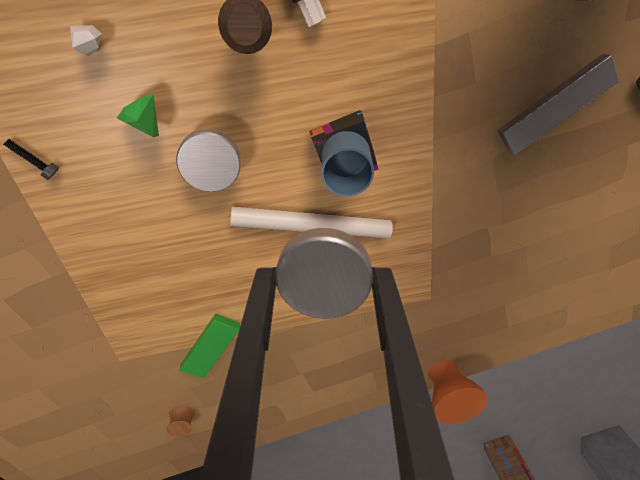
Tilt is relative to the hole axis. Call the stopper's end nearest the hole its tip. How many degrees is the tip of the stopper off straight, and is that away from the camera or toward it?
6.7°, away from the camera
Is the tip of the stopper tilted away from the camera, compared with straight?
Yes
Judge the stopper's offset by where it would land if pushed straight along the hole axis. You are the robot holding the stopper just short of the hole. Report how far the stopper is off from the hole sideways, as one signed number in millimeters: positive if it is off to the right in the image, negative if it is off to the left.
-13 mm
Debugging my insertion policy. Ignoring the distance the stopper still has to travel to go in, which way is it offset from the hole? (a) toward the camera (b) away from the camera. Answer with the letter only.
b
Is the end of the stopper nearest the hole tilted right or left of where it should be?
right
